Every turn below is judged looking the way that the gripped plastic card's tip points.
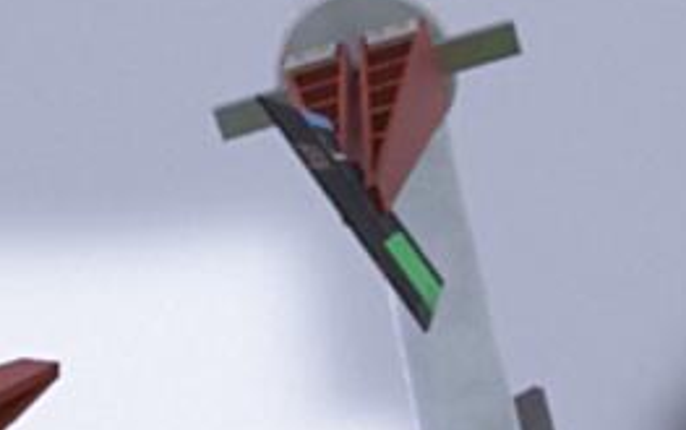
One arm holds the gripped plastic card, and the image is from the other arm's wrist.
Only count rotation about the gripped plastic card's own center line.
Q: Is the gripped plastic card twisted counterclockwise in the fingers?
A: No
